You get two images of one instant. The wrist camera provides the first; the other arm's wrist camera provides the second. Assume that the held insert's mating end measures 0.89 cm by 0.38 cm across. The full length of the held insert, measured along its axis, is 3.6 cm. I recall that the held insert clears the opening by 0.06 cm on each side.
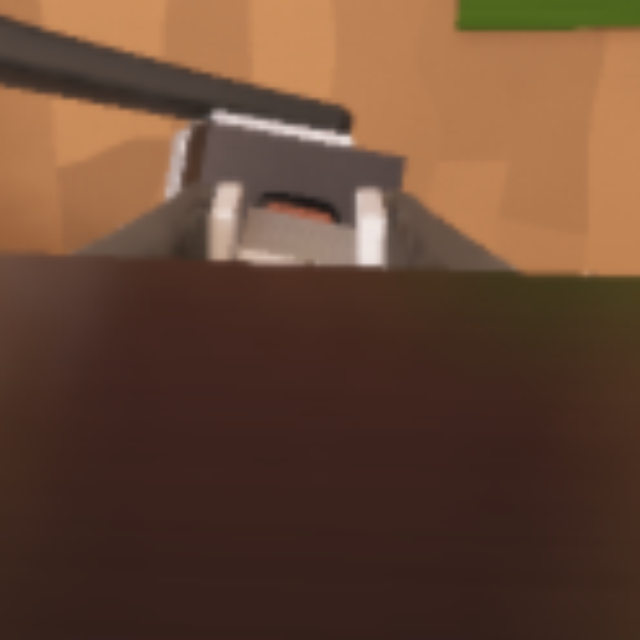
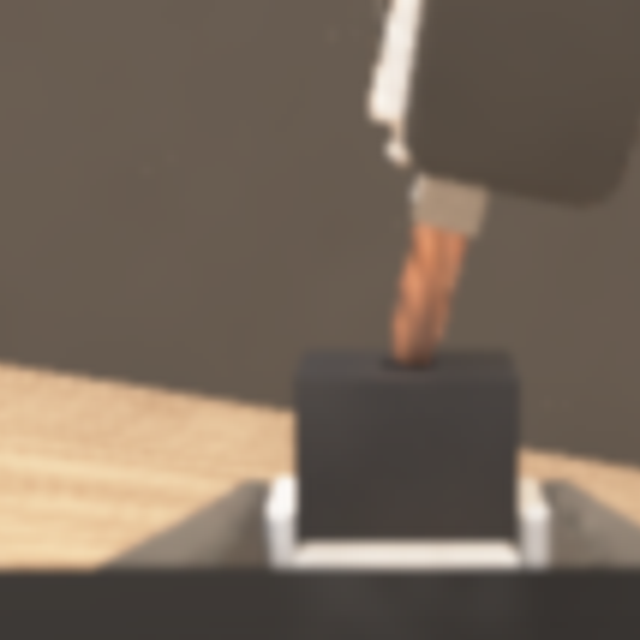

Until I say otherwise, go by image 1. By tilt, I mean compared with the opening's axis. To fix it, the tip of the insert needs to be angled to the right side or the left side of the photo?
It needs to be angled to the left side.

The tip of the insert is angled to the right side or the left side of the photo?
It is angled to the right side.

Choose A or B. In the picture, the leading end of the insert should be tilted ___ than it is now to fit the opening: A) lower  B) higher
A

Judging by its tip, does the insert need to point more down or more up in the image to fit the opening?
down

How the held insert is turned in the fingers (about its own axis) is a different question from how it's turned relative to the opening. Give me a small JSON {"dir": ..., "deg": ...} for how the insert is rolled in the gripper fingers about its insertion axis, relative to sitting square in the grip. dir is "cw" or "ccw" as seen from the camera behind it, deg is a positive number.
{"dir": "cw", "deg": 10}

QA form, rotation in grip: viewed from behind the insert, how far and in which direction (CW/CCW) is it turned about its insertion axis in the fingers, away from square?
10° CW
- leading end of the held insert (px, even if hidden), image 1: [298, 221]
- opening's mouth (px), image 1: [296, 218]
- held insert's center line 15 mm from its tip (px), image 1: [297, 246]
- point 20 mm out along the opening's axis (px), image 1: [342, 213]
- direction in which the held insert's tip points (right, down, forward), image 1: [0.00, -0.20, 0.98]
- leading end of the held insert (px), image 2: [411, 352]
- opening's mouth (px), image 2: [406, 363]
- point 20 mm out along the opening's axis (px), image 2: [406, 118]
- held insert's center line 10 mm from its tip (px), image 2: [439, 238]
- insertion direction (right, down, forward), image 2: [0.00, 0.98, 0.20]
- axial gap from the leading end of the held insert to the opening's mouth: 0.9 mm
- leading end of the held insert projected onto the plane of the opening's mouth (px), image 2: [411, 363]
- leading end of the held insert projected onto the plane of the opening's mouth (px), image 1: [296, 221]

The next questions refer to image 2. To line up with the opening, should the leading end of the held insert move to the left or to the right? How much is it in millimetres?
left, 0.4 mm

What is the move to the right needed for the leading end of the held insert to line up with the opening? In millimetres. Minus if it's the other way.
-0.4
